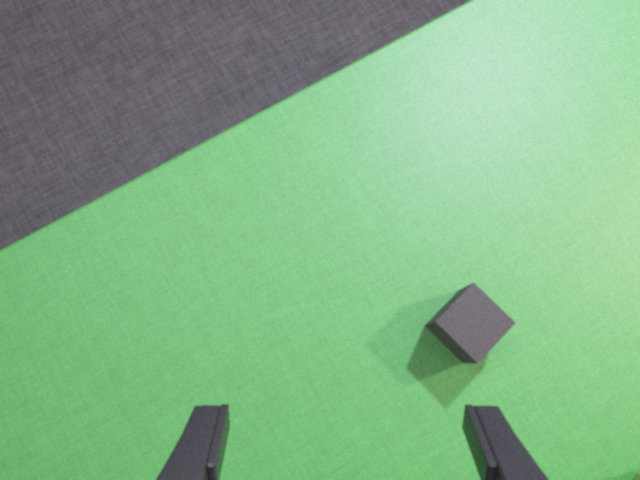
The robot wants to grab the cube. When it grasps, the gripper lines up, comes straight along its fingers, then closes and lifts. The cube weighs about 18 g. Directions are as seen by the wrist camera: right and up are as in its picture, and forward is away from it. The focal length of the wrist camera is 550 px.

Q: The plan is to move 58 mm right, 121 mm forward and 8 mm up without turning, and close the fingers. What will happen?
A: It's held firmly, and lifts cleanly.

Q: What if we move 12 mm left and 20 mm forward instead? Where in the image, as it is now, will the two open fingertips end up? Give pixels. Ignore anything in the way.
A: (199, 393) and (404, 393)
